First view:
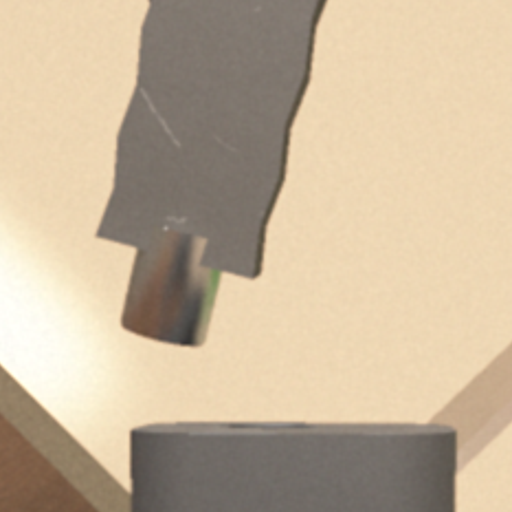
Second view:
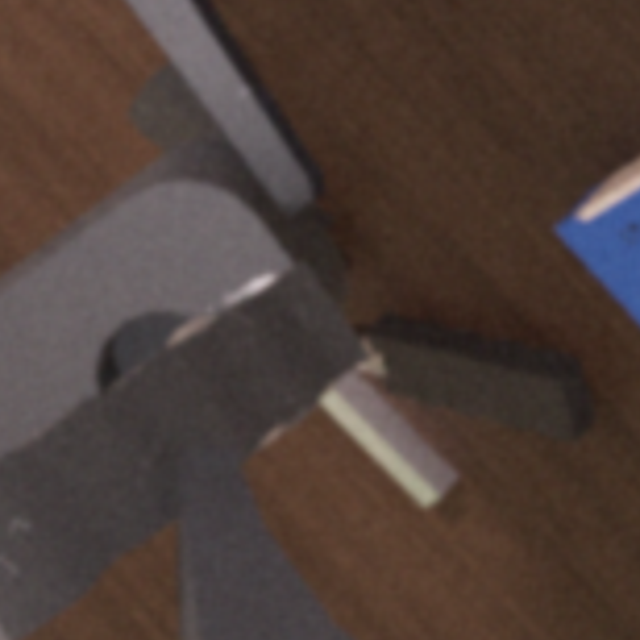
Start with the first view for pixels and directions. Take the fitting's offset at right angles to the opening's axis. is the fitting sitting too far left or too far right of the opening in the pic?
too far left
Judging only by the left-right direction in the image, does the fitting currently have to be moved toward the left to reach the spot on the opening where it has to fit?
No
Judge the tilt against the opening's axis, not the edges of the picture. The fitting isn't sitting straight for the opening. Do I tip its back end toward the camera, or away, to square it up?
Away
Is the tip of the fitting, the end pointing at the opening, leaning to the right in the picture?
No
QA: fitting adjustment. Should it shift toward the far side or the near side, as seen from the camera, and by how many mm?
Near side, 3 mm
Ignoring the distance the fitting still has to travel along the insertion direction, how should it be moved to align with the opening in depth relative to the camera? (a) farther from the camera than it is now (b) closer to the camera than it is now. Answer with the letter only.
b
